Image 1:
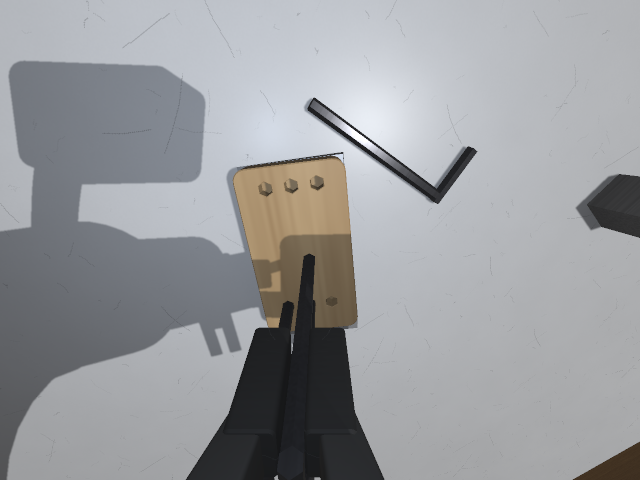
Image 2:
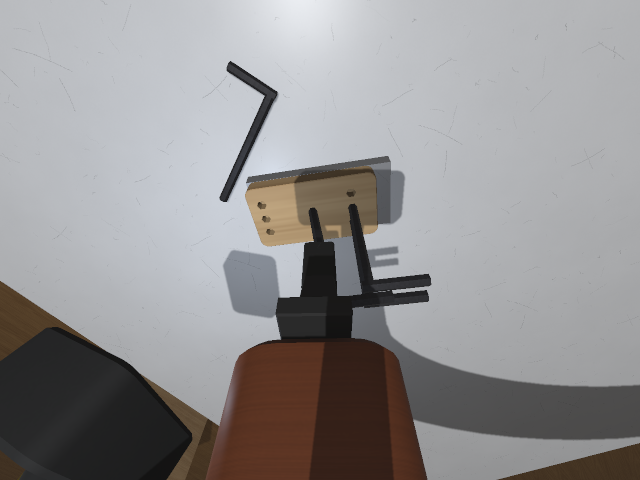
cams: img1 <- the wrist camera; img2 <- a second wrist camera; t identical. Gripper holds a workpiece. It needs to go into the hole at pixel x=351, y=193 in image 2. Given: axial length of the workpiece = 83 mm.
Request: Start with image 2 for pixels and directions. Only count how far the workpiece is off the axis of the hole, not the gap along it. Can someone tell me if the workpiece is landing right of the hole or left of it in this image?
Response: It's landing left of it.
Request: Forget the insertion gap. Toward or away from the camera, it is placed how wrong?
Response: Too far away from the camera
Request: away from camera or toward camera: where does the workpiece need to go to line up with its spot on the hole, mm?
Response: toward camera, 9.2 mm
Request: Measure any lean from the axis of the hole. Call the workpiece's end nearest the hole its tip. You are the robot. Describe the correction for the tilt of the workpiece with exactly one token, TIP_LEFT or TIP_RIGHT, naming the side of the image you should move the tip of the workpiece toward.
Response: TIP_RIGHT
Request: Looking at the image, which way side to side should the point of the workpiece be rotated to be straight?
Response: Right
